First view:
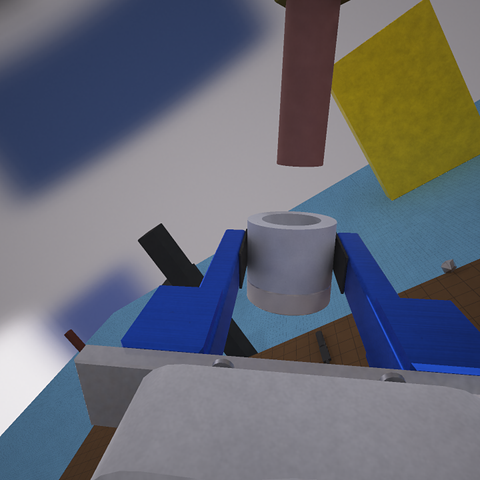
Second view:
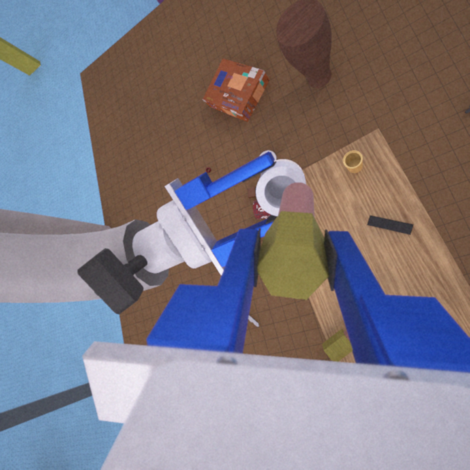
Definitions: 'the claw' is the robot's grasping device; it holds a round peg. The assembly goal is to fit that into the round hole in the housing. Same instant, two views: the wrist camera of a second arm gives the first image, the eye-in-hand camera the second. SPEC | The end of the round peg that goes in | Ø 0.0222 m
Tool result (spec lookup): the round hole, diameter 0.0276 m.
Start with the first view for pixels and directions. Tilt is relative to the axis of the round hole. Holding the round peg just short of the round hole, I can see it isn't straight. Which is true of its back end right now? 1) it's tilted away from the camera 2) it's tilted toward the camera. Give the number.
2
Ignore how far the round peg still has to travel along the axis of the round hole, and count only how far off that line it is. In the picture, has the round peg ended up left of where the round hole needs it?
No
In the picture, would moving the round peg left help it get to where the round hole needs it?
Yes
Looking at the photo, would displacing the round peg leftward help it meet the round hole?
Yes
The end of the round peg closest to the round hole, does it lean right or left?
It leans left.
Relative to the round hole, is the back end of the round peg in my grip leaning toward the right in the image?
Yes
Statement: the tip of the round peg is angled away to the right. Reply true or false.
false
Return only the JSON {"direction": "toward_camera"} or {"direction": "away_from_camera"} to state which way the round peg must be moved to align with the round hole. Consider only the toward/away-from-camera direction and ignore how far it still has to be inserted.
{"direction": "toward_camera"}
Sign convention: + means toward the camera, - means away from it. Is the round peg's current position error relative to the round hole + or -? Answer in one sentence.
The error is -.
